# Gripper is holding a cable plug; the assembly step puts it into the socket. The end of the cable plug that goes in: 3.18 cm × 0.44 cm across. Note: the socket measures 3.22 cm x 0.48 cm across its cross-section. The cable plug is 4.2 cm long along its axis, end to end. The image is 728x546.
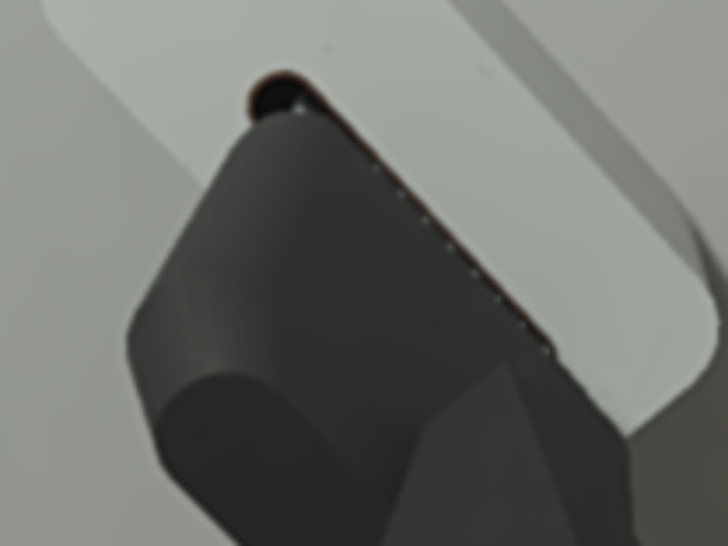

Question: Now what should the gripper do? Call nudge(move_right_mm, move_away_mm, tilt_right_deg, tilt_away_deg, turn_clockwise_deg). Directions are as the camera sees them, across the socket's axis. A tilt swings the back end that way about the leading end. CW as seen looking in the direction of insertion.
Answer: nudge(-3.1, -1.0, 2, -2, 0)

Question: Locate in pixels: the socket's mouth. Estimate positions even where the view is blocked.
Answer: [405, 235]

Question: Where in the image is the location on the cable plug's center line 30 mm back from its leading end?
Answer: [400, 477]

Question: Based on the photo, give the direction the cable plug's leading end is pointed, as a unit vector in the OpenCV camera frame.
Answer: [0.00, -0.23, 0.97]

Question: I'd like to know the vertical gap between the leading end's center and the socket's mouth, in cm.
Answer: 0.47 cm

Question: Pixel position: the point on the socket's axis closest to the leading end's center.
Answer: [401, 257]

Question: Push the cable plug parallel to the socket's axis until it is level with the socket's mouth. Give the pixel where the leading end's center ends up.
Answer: [443, 251]
